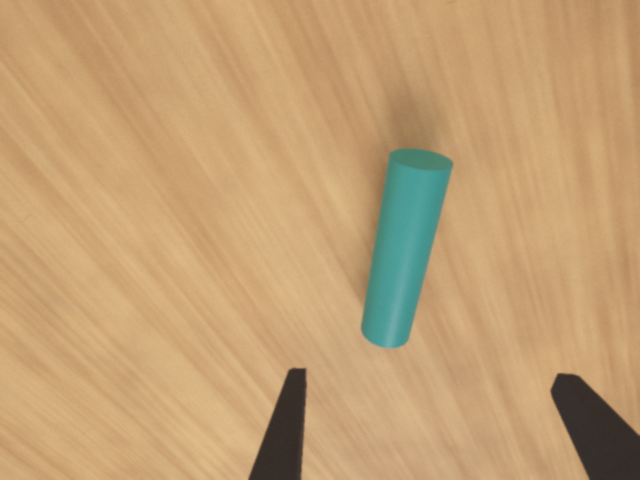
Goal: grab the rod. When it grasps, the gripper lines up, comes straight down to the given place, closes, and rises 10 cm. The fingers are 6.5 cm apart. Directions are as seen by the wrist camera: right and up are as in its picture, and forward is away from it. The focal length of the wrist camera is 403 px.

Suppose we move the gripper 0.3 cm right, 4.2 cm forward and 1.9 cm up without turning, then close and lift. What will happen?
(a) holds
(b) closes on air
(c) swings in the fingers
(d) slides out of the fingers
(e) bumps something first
b

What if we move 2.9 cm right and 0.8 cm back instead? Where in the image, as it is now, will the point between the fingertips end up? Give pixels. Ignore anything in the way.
(554, 390)

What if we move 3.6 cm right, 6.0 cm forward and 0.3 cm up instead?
(476, 321)

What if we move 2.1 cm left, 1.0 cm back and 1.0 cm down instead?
(353, 437)

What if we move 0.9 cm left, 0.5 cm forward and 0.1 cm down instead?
(391, 375)

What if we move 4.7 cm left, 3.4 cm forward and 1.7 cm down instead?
(267, 396)
